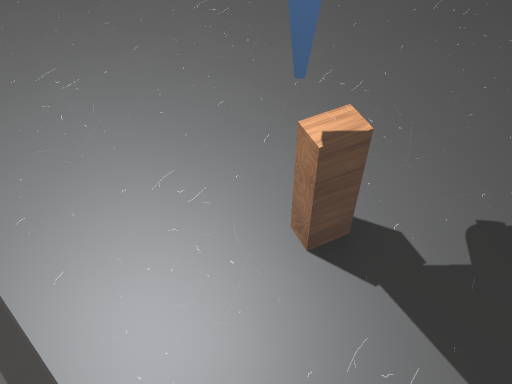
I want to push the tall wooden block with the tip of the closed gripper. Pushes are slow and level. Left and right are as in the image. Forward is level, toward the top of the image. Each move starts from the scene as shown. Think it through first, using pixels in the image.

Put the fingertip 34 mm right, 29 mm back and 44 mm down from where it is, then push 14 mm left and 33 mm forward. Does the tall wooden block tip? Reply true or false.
Center of mass: (326, 183)
Path: (363, 175) to (331, 133)
The push is 90 mm up, and the edge of the base is 12 mm past the center of mass.
Tipping takes table friction over about 0.1, and most tables have more.
Answer: true

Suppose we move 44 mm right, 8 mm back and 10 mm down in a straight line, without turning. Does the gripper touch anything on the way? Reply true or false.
Path of the gripper's tip: (299, 73) to (387, 98)
Height above the table: 134 mm to 124 mm
Nothing is in the way.
Answer: false
